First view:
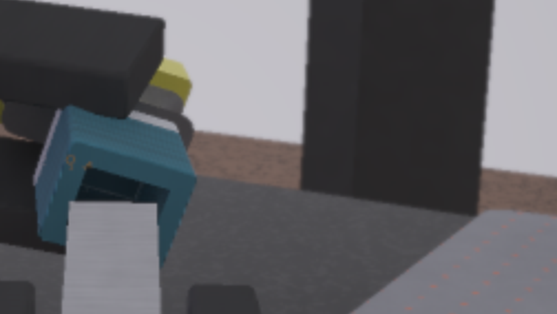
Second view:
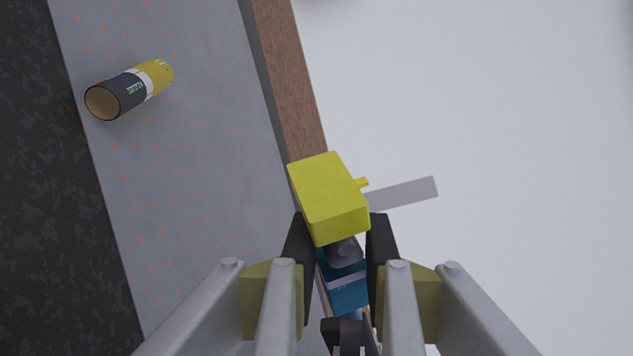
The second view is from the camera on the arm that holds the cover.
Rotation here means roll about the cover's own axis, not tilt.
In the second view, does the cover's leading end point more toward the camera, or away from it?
Away
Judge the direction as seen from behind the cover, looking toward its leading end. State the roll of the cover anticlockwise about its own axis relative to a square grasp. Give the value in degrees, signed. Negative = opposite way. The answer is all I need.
+19
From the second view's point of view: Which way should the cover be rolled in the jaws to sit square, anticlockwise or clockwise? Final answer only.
Clockwise
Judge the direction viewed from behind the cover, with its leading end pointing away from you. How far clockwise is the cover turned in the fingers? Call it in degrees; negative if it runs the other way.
-19
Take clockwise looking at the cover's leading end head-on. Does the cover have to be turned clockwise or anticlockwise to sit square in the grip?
Anticlockwise
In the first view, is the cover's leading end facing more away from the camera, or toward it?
Toward
